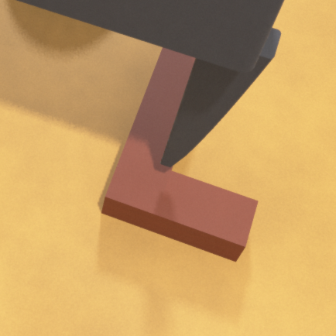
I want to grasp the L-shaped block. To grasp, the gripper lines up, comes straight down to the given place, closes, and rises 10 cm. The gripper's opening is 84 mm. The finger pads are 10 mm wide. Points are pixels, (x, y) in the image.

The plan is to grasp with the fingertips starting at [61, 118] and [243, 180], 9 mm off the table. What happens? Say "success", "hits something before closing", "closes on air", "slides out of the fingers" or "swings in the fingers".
success
